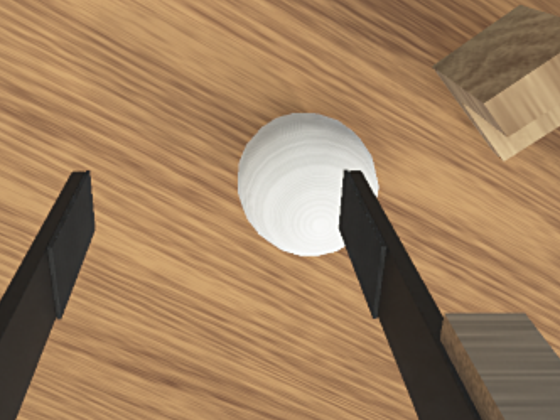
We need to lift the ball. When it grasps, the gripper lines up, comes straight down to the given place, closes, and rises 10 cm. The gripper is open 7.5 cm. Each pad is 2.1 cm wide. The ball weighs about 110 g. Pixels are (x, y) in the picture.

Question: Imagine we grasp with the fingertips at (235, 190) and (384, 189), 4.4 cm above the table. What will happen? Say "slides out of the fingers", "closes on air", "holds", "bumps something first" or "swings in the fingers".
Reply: holds
